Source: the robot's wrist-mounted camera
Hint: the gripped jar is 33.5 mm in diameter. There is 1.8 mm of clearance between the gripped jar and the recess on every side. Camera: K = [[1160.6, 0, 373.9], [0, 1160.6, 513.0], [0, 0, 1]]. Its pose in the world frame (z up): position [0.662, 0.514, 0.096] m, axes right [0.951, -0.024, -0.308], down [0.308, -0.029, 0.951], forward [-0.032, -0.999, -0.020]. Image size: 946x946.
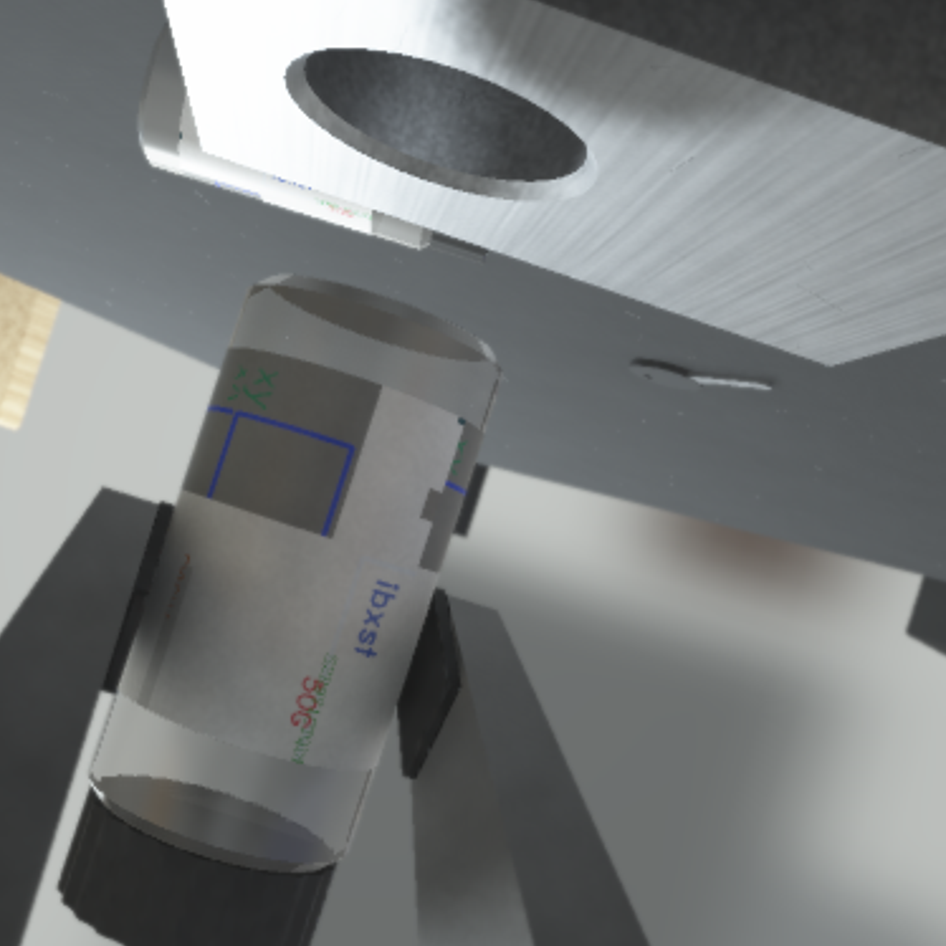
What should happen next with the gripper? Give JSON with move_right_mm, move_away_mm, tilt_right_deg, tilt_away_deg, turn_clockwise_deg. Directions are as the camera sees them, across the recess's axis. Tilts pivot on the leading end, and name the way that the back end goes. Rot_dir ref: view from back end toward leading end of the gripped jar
{"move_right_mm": -0.2, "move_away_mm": 1.1, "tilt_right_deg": 0, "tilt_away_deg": 0, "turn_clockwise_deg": 0}
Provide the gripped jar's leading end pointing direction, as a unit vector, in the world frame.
[0.00, -0.01, -1.00]
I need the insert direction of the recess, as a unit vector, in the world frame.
[0.00, 0.00, -1.00]
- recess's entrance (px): (439, 132)
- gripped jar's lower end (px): (380, 320)
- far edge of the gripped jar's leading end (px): (373, 339)
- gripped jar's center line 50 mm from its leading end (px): (254, 703)
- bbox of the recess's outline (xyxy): [300, 57, 581, 195]
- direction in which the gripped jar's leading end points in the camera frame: [0.31, -0.95, 0.03]
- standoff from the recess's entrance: 25 mm
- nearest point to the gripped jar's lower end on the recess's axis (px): (378, 321)
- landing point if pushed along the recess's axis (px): (441, 130)
